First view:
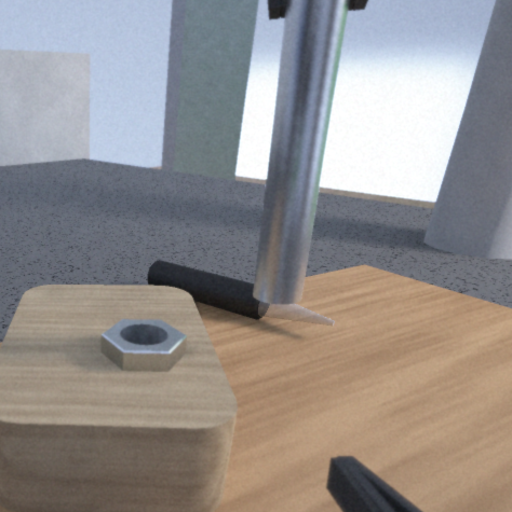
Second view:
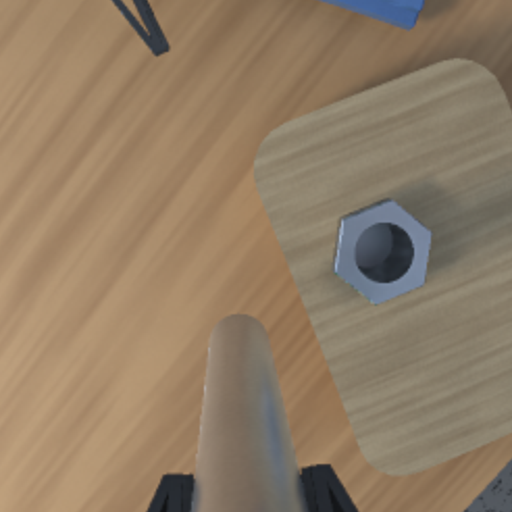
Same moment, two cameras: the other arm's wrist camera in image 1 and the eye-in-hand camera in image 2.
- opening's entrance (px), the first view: (143, 334)
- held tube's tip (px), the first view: (276, 296)
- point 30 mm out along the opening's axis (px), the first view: (149, 233)
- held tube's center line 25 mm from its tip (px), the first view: (288, 208)
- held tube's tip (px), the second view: (239, 342)
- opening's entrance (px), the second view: (384, 253)
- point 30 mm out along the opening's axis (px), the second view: (412, 271)
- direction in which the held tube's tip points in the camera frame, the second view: [0.04, -0.15, 0.99]
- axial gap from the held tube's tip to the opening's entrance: 10.7 mm
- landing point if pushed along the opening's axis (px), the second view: (240, 331)
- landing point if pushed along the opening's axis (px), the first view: (270, 329)

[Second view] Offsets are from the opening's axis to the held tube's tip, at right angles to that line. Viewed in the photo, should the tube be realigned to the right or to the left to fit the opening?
Right

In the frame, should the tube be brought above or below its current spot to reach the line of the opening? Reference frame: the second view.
Above

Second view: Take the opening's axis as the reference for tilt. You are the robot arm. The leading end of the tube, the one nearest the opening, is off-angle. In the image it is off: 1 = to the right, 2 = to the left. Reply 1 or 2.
2

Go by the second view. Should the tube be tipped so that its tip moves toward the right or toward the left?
Its tip should move toward the right.

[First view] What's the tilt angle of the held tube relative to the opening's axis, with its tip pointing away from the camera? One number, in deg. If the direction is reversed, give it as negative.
-1
